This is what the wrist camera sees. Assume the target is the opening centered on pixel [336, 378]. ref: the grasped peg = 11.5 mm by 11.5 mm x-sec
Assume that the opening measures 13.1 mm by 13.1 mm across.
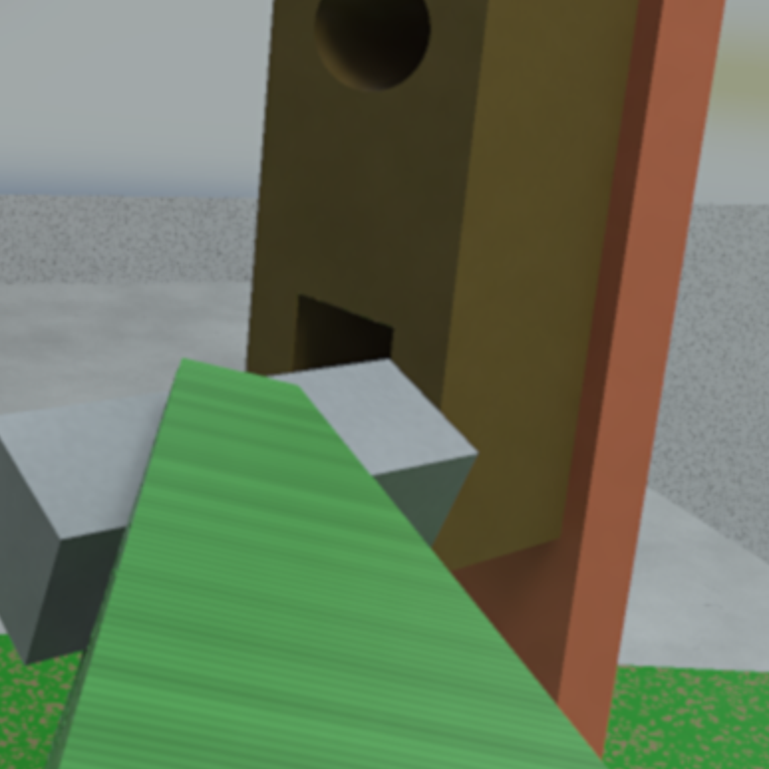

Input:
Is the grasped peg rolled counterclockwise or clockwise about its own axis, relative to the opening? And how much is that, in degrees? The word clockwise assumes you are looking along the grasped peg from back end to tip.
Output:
22° clockwise

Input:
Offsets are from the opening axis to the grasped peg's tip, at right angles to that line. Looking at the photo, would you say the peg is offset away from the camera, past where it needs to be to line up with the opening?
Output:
No

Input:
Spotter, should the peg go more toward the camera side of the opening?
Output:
No

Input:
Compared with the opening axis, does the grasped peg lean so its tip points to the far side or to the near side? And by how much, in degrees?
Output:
2° to the near side
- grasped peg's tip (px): (406, 459)
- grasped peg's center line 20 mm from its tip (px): (197, 501)
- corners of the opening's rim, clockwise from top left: (297, 293), (392, 327), (378, 467), (286, 423)
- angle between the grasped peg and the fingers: 60°
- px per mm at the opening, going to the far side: 7.0
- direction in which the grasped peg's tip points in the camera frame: [0.83, -0.09, 0.55]
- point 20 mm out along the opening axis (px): (157, 408)
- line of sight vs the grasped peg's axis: 49°
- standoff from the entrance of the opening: 7.0 mm
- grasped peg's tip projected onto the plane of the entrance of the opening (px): (466, 446)
